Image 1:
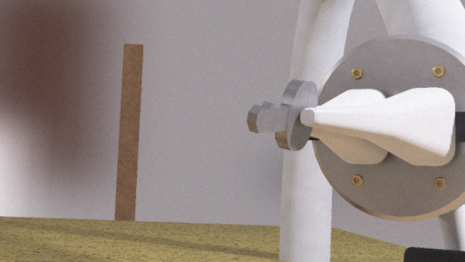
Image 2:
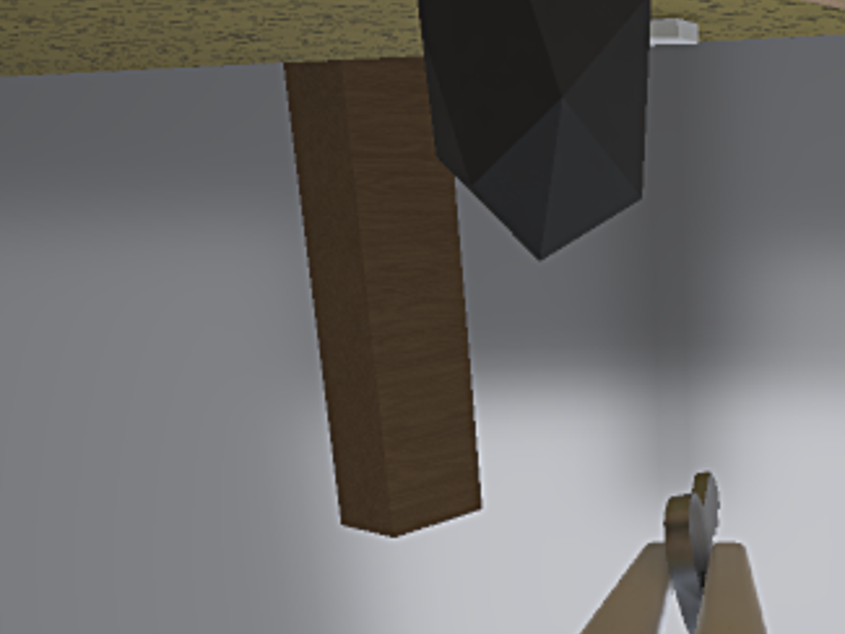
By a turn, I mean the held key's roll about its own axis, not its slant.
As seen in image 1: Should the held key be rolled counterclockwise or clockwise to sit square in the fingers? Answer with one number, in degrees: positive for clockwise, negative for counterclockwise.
-12
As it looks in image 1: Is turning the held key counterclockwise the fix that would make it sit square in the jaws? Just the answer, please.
Yes
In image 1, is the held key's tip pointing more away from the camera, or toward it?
Toward
